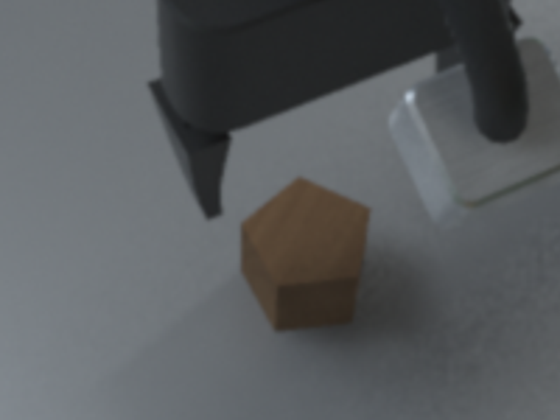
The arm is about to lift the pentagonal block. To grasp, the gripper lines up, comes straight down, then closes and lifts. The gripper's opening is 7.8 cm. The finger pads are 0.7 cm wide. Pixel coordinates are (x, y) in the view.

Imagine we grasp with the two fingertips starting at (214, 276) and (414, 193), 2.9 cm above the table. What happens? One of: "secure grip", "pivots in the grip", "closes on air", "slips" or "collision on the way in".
secure grip
